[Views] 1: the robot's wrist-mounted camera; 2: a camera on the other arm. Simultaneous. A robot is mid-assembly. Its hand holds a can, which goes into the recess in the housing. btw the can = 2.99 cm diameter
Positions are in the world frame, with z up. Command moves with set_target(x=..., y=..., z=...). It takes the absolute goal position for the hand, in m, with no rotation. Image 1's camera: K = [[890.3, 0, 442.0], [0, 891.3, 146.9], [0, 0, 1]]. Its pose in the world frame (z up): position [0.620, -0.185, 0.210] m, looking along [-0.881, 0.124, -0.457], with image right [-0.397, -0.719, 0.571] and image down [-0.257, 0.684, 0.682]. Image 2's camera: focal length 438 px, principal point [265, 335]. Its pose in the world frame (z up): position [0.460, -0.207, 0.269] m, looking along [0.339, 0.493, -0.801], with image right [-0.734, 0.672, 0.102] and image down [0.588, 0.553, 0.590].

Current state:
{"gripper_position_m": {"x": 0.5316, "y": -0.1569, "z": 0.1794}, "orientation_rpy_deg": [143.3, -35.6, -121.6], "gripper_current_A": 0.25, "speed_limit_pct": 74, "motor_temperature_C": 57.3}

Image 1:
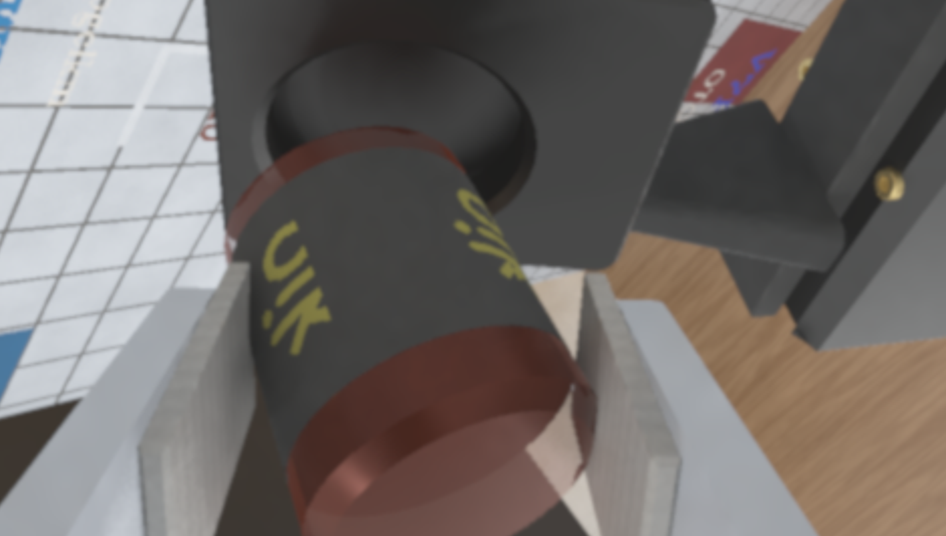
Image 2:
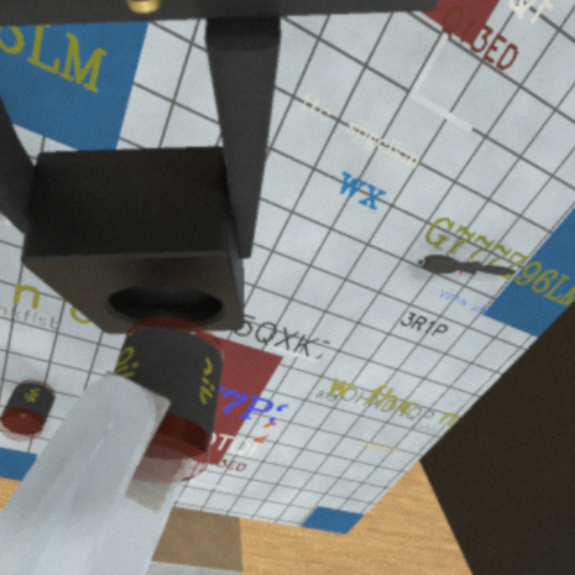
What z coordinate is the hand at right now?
0.1794
